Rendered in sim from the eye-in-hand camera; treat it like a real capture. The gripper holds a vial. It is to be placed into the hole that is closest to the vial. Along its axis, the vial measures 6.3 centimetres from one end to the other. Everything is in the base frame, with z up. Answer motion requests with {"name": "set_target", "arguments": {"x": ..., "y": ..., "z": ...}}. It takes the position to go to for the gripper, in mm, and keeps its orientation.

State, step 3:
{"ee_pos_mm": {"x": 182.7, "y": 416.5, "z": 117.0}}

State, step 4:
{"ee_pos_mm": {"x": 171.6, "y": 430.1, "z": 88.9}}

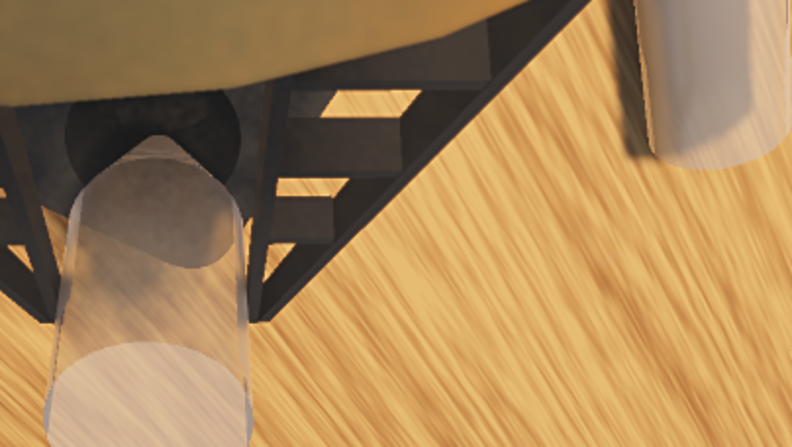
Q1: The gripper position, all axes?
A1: {"x": 171.6, "y": 430.1, "z": 88.9}

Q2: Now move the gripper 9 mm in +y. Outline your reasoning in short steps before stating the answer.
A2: Now at {"x": 171.6, "y": 430.1, "z": 88.9}
Move by {"x": 0.0, "y": 9.0, "z": 0.0}
x: 171.6 + 0.0 = 171.6
y: 430.1 + 9.0 = 439.1
z: 88.9 + 0.0 = 88.9
Answer: {"name": "set_target", "arguments": {"x": 171.6, "y": 439.1, "z": 88.9}}

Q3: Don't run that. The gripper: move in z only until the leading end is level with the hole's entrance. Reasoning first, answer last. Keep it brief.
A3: Now at {"x": 171.6, "y": 430.1, "z": 88.9}
Move by {"x": 0.0, "y": 0.0, "z": -5.5}
x: 171.6 + 0.0 = 171.6
y: 430.1 + 0.0 = 430.1
z: 88.9 - 5.5 = 83.4
Answer: {"name": "set_target", "arguments": {"x": 171.6, "y": 430.1, "z": 83.4}}
